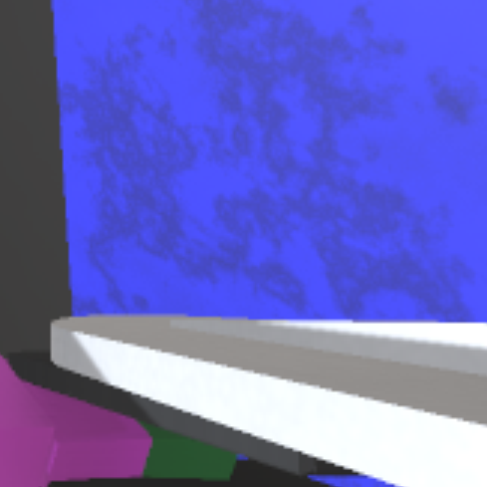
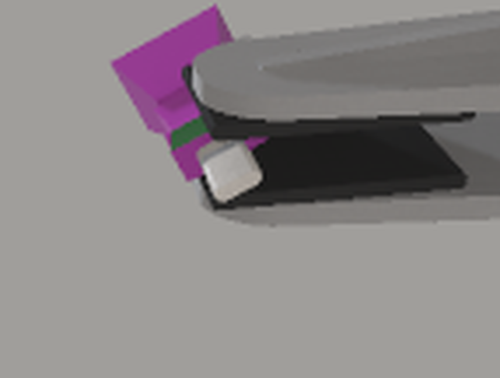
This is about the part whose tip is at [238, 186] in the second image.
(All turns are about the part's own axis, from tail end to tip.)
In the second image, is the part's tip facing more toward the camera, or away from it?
toward
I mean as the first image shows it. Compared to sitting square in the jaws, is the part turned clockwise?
yes
